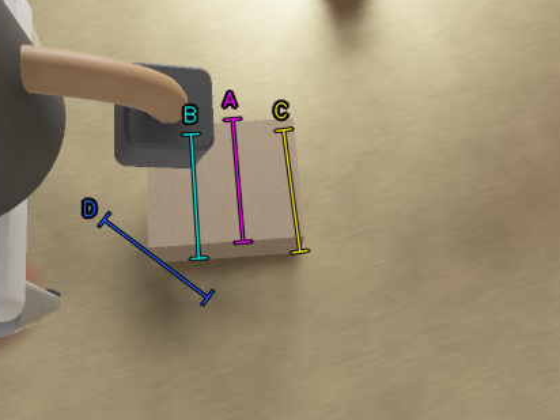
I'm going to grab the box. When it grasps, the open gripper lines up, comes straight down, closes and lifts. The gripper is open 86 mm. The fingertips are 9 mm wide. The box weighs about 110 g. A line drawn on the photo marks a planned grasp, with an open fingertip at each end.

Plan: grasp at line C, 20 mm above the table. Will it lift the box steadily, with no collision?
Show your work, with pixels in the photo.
Open fingertips: (283, 130) and (300, 251)
Way in: clear.
The fingers overlap it by 37 mm from their tips.
Width at the pads: 77 mm
Once gripped, the pads press on it head-on.
Weight: about 110 g
Center of mass: (225, 191), 47 mm horizontally from the middle of where it's gripped
The pads can hold that.
Answer: Yes.
